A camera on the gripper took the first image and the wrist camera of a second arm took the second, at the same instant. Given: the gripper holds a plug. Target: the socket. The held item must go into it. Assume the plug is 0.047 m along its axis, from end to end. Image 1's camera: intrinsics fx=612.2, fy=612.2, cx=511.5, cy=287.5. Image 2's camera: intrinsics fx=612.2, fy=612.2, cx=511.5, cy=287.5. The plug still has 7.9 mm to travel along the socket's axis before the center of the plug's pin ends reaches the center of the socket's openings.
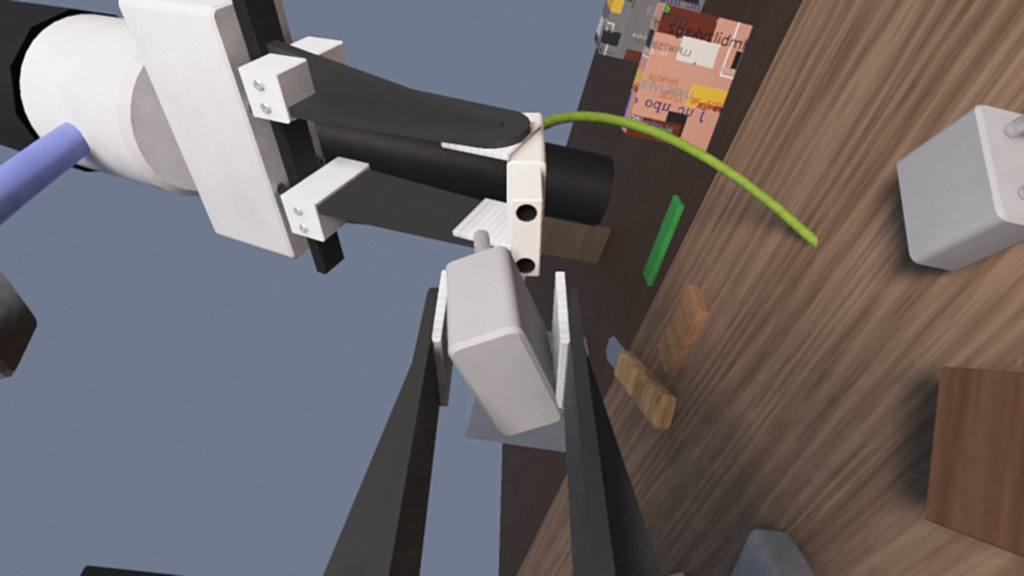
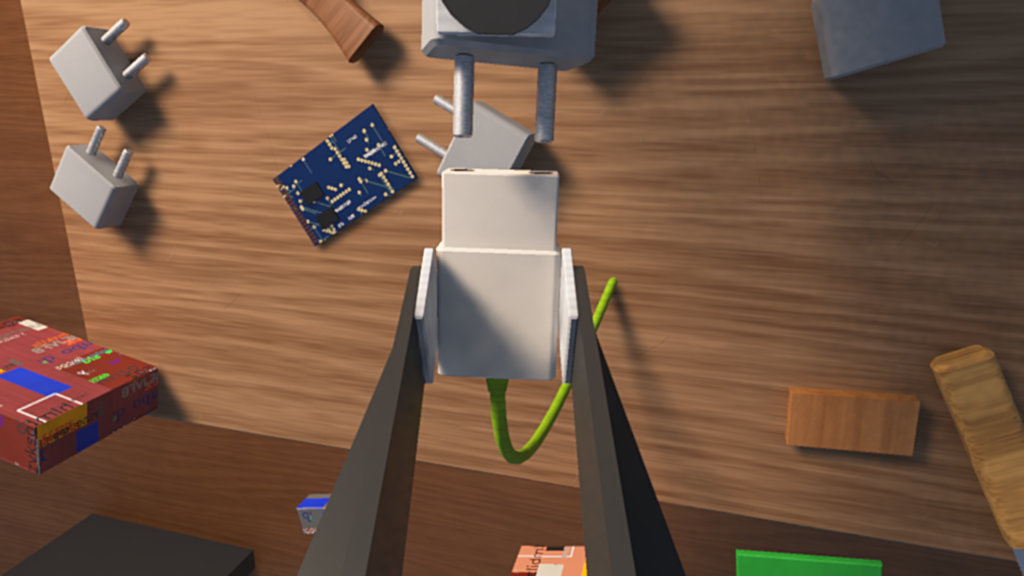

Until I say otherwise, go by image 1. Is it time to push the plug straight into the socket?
No. Tilt the plug's back end 6.8° left, pivoting on its tip. Twist it 19.8° clockwise, as seen from its back end. Move the plug 9 mm right and 1 mm toward the camera. Then slide it straight in.
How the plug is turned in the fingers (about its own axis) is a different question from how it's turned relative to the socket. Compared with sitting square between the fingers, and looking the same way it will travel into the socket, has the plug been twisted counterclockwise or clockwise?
counterclockwise
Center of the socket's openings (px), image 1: [525, 240]
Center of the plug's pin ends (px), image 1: [493, 259]
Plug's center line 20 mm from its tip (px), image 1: [499, 307]
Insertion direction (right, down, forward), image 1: [0.01, -0.65, 0.76]
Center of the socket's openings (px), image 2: [501, 171]
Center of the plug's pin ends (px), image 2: [504, 140]
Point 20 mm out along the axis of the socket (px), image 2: [503, 84]
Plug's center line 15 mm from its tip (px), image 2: [506, 70]
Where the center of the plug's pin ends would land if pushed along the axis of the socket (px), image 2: [503, 175]
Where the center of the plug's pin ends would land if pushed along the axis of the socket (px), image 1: [494, 242]
